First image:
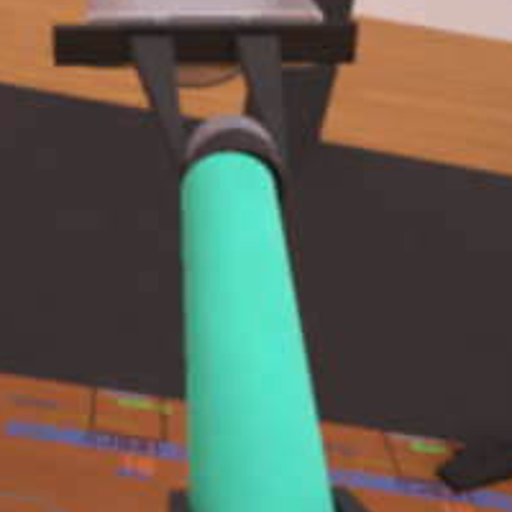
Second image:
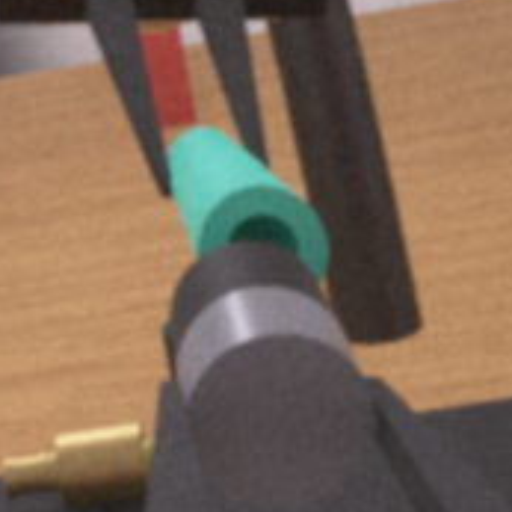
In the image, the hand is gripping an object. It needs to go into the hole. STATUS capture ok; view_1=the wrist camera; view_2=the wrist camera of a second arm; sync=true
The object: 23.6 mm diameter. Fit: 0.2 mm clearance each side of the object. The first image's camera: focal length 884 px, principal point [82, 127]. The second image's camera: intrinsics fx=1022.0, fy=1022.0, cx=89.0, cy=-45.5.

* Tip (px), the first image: [227, 191]
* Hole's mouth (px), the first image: [239, 192]
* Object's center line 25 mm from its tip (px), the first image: [233, 251]
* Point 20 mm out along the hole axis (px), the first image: [247, 221]
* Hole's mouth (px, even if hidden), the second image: [247, 315]
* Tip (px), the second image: [262, 251]
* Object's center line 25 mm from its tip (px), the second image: [245, 226]
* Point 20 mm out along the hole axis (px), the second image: [232, 263]
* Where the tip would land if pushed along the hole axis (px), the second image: [275, 284]
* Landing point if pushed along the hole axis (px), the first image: [223, 173]
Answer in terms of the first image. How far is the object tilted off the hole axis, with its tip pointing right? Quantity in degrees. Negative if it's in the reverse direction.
4.6
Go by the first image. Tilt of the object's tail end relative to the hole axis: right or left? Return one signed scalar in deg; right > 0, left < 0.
-4.6
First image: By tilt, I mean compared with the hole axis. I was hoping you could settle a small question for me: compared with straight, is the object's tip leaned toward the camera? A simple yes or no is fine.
Yes
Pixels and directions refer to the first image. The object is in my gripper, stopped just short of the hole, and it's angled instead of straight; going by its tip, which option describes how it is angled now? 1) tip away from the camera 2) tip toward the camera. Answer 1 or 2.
2
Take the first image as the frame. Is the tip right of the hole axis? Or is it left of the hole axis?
Left
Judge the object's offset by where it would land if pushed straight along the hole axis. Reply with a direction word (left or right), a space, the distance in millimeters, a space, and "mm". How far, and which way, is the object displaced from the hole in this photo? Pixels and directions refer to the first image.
left 3.0 mm
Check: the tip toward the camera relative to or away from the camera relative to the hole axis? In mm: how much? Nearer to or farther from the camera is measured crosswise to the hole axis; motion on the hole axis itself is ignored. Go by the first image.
6.5 mm toward
